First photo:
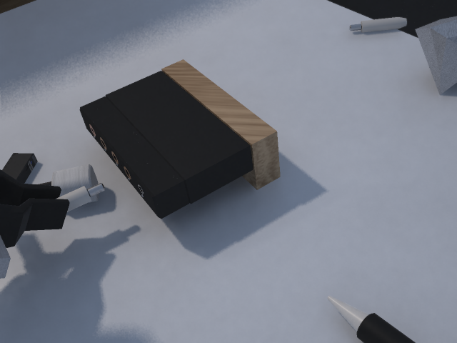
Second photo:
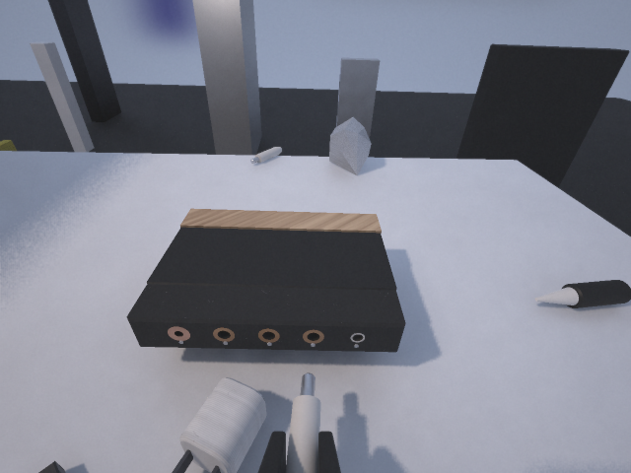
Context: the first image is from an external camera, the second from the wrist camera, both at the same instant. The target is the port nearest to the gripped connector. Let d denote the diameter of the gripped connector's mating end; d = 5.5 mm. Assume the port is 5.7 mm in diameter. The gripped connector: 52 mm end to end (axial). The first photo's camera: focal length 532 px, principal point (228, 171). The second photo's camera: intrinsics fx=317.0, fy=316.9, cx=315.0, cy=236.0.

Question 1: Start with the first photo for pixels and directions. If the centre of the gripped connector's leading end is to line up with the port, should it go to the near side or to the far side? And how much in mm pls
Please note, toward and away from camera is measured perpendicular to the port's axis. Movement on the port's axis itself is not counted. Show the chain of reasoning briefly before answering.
The first photo: tip at (103, 186), port at (127, 172)
The second photo: tip at (308, 375), port at (313, 336)
Let g be the gap along the axis, d the offset away from the first photo's camera, and s the offset downward in the first photo
s ≈ 0.8 mm
In the first photo it looks 17.4 mm out along the axis: 0.98 g + 0.18 d = 17.4
In the second photo it looks -1.8 mm across the axis (right is positive): -0.78 d + 0.63 s = -1.8
Solving: g = 17.2 mm, d = 3.0 mm
Answer: 3.0 mm to the near side
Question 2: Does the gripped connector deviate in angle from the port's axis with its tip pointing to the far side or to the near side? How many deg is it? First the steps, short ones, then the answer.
If it were straight, the gripped connector would be seen about 83° from end-on
It's seen about 84° from end-on
Its back end leans 84 - 83 = 1° to the far side, so its tip points to the near side
Answer: 1 degree to the near side
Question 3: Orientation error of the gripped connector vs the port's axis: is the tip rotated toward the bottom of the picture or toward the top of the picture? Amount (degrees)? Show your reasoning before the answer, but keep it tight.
Tip at (103, 186)
20 mm back along its center line: (74, 199)
If it were straight, that would be at (75, 200)
The difference has a component of 1.3 px toward the top of the picture
At about 1.58 px/mm, that's 1.3 / 1.58 = 0.8 mm
Its back end leans asin(0.8 / 20) = 2° that way, so its tip points toward the bottom of the picture
Answer: 2 degrees down
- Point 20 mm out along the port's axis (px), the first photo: (99, 186)
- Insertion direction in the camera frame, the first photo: [0.83, -0.45, 0.34]
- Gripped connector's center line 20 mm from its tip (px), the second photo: (305, 427)
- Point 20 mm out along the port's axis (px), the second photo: (313, 379)
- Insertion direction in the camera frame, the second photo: [0.00, -0.58, 0.82]
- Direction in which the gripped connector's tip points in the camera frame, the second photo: [0.05, -0.56, 0.83]
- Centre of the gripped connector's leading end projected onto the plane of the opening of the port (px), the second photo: (309, 340)
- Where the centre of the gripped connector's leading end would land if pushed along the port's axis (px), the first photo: (127, 174)
